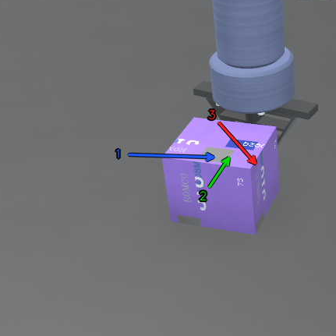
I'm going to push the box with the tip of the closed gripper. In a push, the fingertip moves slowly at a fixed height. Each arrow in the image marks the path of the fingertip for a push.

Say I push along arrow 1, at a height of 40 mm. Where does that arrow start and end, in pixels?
From (129, 154) to (213, 157)

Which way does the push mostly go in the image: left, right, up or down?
right

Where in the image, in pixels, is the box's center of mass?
(223, 174)

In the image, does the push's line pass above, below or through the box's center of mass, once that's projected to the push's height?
Through it

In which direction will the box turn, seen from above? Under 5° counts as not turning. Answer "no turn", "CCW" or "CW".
no turn
